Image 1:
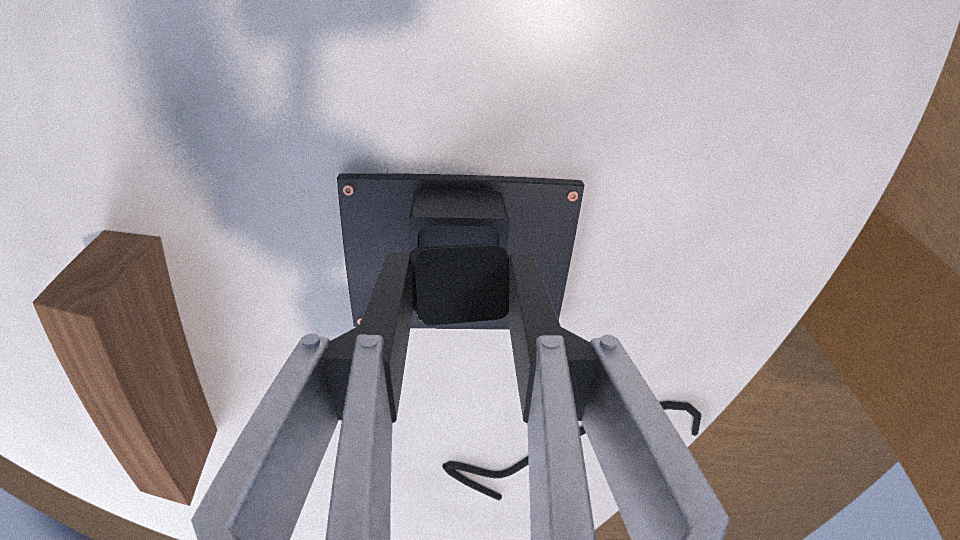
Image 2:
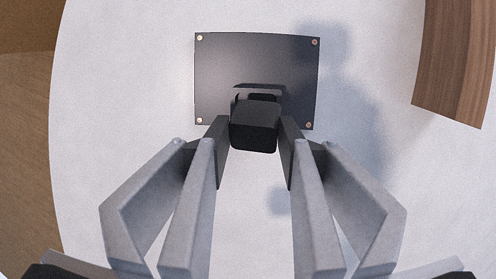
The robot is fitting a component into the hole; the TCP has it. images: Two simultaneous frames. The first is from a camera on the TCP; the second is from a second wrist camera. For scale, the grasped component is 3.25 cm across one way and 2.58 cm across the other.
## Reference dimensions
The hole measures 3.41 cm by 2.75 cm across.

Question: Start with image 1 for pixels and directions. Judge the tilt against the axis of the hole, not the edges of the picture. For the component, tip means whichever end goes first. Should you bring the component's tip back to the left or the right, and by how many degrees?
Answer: The right, 10°
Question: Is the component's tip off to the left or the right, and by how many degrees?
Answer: The left, 10°
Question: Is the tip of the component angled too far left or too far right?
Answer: Too far left
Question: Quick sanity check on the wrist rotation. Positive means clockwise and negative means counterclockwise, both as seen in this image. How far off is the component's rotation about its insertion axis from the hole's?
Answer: -2°
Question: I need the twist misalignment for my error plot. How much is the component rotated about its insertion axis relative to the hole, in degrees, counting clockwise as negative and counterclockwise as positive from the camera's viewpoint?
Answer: 2°
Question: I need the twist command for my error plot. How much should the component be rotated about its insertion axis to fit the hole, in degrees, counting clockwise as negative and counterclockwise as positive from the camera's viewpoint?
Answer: -2°
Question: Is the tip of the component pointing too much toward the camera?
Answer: No
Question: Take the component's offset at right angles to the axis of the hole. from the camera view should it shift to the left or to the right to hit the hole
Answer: to the right
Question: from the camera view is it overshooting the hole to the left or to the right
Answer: to the left
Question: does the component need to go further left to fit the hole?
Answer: no
